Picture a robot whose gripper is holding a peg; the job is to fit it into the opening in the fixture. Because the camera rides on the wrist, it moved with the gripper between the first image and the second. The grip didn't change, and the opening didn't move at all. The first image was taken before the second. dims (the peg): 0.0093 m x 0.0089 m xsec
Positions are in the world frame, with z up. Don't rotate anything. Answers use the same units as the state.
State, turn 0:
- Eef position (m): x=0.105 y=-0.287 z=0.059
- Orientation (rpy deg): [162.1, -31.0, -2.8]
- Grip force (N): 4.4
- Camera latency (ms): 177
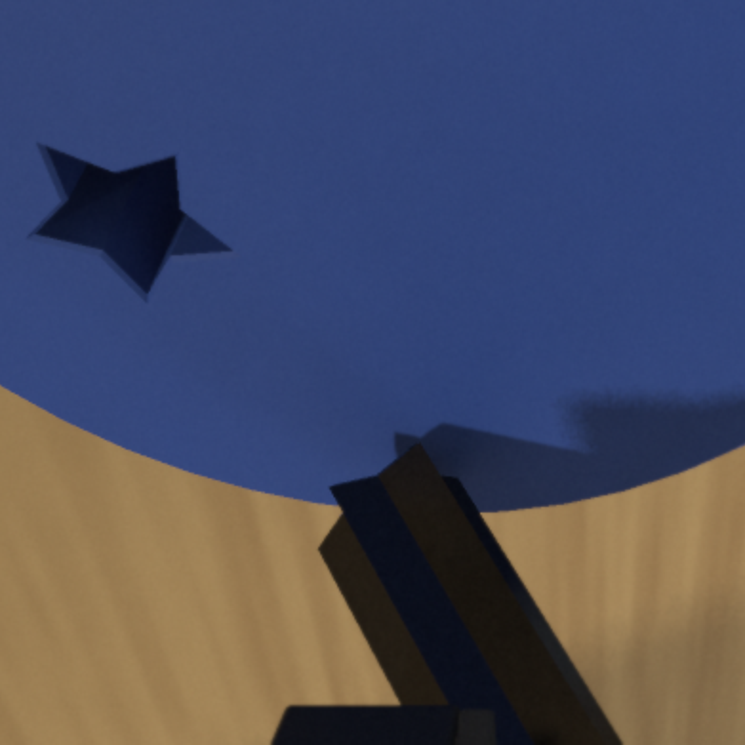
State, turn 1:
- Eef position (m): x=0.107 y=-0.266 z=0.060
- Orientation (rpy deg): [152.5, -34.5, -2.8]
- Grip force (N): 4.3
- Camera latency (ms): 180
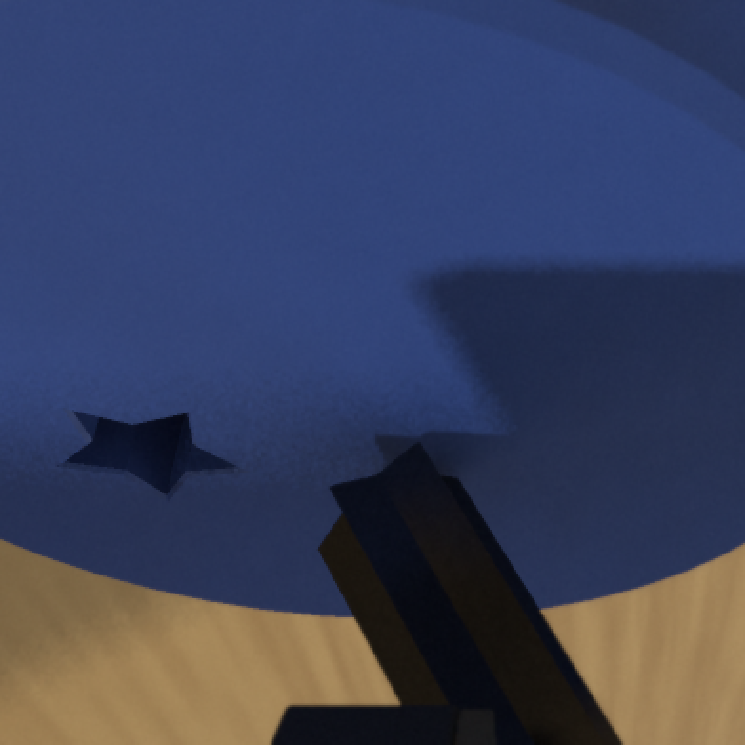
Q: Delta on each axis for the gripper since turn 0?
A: x=0.002 y=0.021 z=0.001
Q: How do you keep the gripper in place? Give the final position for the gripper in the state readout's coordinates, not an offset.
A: x=0.107 y=-0.266 z=0.060
